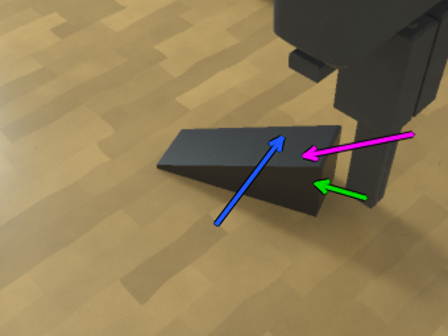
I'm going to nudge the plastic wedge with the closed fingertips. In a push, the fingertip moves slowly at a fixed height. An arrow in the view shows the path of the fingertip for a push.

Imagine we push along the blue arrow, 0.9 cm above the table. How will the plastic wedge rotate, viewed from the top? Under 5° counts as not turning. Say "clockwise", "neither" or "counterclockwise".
clockwise
